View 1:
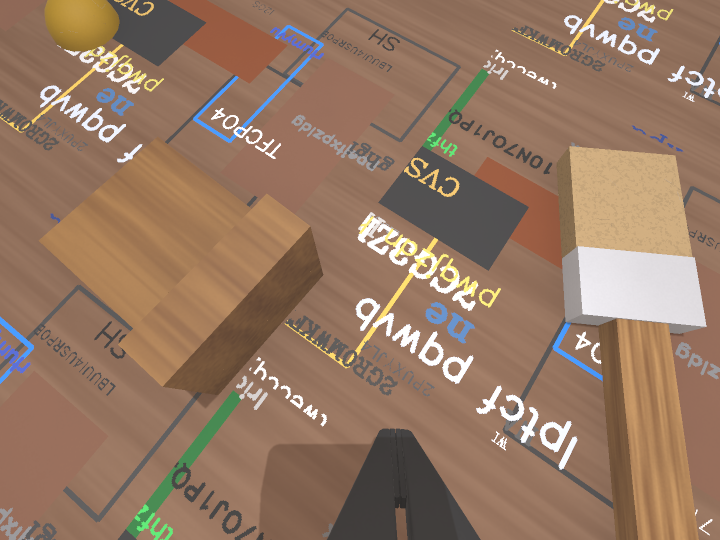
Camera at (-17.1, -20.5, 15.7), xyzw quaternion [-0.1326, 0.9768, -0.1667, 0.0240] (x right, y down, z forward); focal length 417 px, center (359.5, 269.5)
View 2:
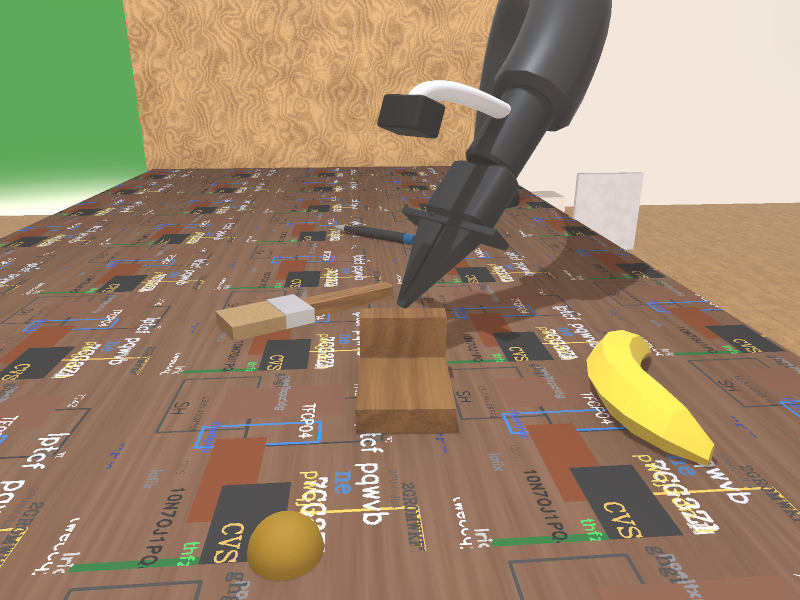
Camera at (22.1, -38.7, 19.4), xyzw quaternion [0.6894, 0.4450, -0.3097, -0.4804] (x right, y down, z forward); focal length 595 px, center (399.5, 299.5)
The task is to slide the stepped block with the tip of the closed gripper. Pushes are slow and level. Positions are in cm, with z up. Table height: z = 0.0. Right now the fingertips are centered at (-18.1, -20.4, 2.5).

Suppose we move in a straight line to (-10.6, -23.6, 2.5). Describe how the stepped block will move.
It slides along with almost no turn.

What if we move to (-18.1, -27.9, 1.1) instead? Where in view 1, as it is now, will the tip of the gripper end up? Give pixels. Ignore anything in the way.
(439, 228)

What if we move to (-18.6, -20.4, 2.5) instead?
(409, 437)
